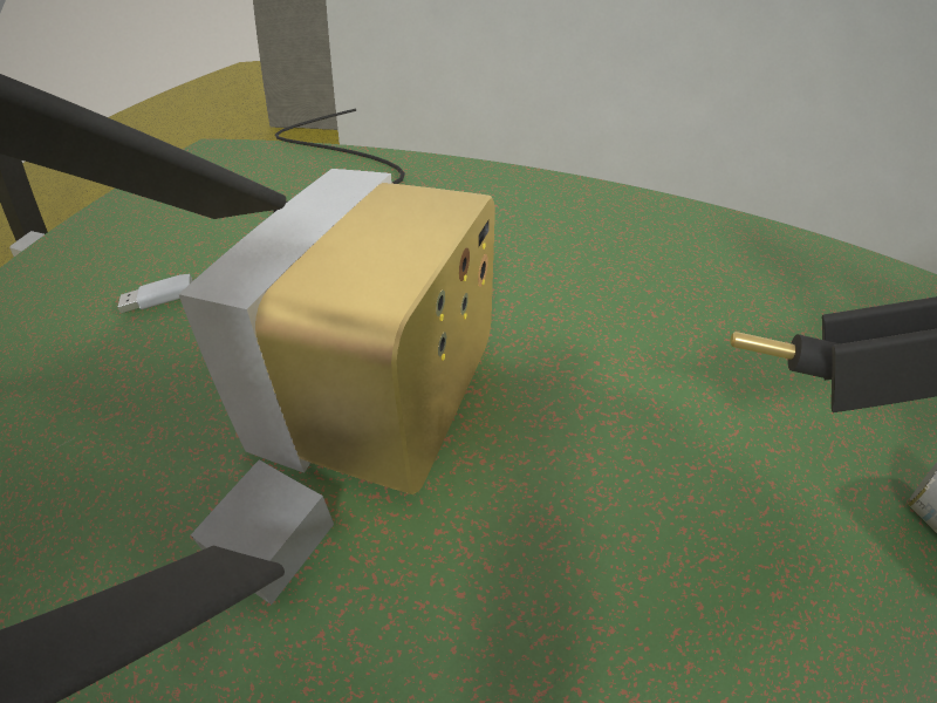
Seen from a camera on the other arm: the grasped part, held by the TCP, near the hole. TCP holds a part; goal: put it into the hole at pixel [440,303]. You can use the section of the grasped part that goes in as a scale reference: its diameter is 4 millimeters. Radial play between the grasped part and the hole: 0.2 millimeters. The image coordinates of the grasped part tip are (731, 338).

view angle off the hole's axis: 73°
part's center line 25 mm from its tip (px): (817, 357)
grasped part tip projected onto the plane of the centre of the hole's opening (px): (441, 280)

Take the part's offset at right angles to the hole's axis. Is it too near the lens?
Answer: Yes

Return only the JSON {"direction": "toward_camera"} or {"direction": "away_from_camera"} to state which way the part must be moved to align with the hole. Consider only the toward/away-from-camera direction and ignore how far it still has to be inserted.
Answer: {"direction": "away_from_camera"}
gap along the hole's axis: 78 mm
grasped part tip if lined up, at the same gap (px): (724, 361)
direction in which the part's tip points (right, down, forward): [-0.95, -0.19, 0.25]
